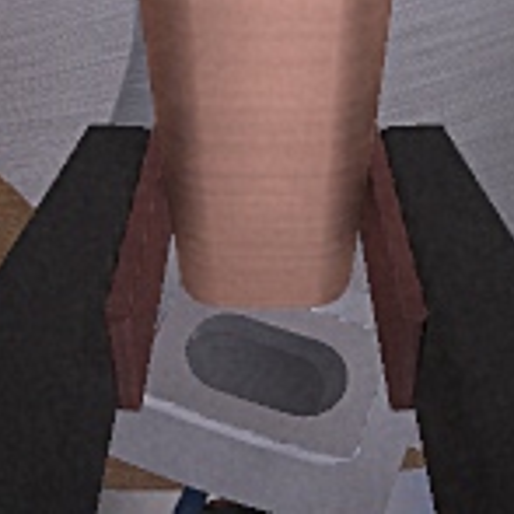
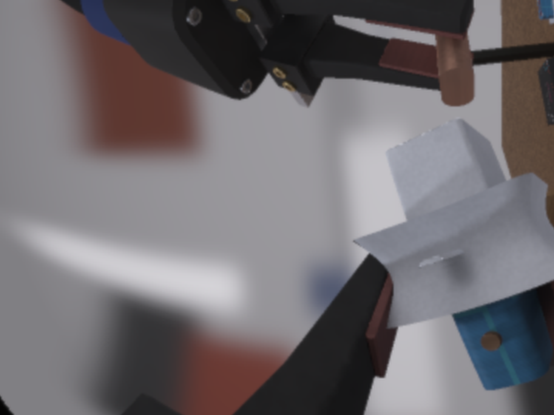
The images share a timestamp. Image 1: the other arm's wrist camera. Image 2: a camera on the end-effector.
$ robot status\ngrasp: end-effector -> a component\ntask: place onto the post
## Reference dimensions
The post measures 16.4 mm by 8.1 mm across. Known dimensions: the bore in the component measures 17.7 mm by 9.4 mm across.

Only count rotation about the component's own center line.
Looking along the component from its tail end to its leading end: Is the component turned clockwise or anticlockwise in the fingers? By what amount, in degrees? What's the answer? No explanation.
Anticlockwise, 16.9 deg
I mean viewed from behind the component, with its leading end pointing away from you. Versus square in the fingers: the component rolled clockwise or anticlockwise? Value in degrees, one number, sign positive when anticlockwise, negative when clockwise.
16.9
